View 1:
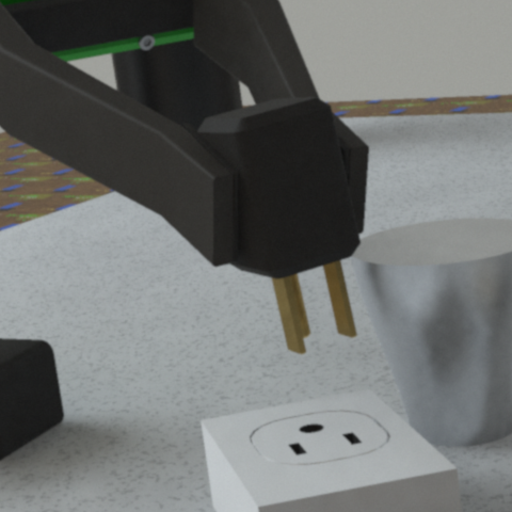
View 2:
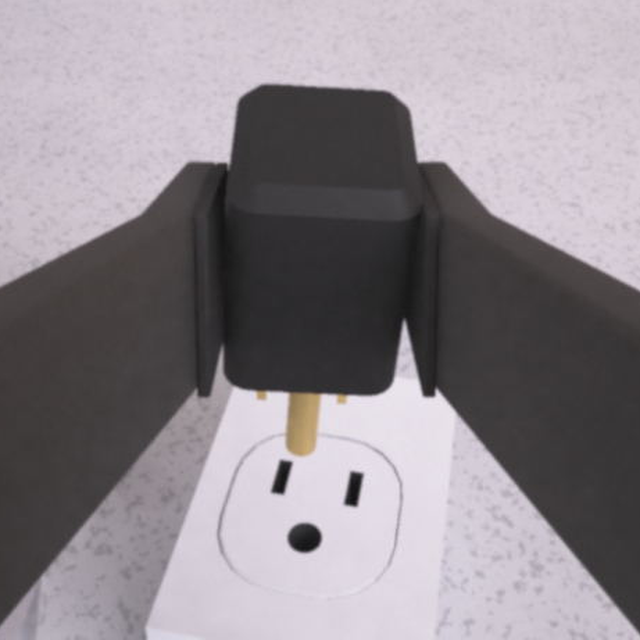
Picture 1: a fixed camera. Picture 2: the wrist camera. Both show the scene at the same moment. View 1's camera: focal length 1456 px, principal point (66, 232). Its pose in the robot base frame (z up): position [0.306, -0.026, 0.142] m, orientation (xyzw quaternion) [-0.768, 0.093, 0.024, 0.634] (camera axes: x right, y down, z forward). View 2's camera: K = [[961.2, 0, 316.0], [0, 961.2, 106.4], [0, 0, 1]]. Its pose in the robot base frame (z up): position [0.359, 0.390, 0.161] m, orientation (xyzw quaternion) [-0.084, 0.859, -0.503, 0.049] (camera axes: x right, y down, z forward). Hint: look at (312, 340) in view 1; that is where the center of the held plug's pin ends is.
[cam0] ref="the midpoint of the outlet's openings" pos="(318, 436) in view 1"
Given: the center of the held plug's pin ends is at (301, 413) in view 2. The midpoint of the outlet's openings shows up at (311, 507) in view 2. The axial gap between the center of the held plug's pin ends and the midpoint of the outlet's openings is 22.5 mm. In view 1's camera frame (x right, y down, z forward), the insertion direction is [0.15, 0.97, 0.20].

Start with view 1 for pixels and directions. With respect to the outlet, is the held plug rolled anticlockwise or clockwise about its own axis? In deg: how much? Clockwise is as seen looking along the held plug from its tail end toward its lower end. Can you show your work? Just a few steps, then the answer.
Across its lower end, its midline runs from (284, 349) to (340, 331)
Matched to the outlet, that would run from (282, 348) to (342, 332)
So it's rolled about 11° anticlockwise
Final answer: anticlockwise, 11 degrees
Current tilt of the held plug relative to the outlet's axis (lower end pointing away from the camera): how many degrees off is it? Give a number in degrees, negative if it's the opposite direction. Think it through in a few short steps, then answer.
If it were straight, the held plug would be seen about 73° from end-on
It's seen about 76° from end-on
Its tail end leans 76 - 73 = 3° further from the camera, so its lower end points nearer to the camera
Final answer: -3
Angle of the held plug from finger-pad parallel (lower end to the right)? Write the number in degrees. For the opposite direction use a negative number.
4
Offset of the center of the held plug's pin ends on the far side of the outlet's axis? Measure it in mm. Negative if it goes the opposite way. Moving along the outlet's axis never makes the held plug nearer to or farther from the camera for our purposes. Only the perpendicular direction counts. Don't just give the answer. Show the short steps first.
View 1: lower end at (312, 340), outlet at (318, 436)
View 2: lower end at (301, 413), outlet at (311, 507)
Let g be the gap along the axis, d the offset away from view 1's camera, and s the offset to the right in view 1
s ≈ 1.3 mm
In view 1 it looks 21.4 mm out along the axis: 0.94 g + 0.35 d = 21.4
In view 2 it looks 13.6 mm out along the axis: 0.62 g - 0.71 d + 0.34 s = 13.6
Solving: g = 22.4 mm, d = 1.0 mm
Final answer: 1.0
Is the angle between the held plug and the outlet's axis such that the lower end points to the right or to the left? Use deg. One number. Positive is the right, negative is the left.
5
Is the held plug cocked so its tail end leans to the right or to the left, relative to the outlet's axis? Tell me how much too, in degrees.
left, 5 degrees
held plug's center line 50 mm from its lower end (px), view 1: (263, 125)
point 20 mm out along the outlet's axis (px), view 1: (307, 353)
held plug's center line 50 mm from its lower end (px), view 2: (323, 158)
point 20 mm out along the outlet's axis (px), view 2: (311, 423)
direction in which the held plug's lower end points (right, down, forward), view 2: [-0.07, 0.83, 0.55]
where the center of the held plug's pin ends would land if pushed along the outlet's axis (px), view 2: (302, 509)
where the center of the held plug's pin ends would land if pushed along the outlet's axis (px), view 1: (324, 434)
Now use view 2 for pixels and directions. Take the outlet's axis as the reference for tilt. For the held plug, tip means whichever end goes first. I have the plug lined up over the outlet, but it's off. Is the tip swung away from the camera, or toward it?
Away from the camera.
